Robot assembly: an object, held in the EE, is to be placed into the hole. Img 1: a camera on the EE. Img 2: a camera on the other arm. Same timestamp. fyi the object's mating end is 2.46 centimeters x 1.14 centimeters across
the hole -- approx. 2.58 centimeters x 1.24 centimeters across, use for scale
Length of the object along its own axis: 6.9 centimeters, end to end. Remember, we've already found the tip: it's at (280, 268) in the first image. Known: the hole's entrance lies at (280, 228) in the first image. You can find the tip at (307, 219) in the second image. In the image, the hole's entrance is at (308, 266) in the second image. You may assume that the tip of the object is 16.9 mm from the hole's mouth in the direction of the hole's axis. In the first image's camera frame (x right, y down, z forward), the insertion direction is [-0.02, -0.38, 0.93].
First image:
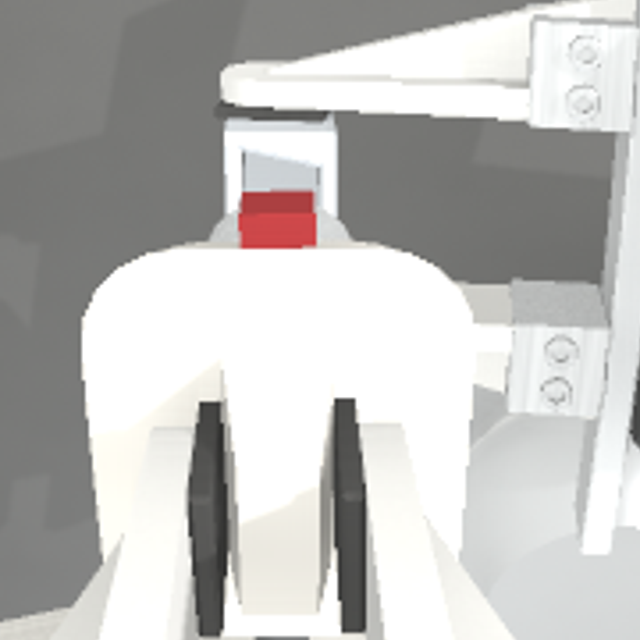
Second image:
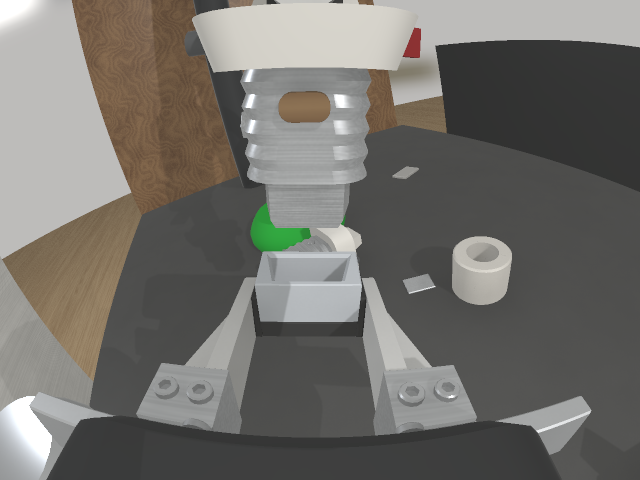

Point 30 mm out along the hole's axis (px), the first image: (280, 303)
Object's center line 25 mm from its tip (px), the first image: (280, 341)
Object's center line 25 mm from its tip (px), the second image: (306, 132)
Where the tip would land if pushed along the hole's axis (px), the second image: (308, 266)
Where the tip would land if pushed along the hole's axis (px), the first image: (280, 229)
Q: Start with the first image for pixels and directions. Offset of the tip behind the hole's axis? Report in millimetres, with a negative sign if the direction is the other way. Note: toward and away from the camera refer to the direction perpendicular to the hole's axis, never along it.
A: 0.2
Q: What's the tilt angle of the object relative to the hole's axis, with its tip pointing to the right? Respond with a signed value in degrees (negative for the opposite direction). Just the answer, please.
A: 0
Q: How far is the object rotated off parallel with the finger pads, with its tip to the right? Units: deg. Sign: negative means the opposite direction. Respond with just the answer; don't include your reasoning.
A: 0
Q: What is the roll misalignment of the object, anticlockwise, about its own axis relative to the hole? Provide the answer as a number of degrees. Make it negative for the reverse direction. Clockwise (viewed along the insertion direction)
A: 0
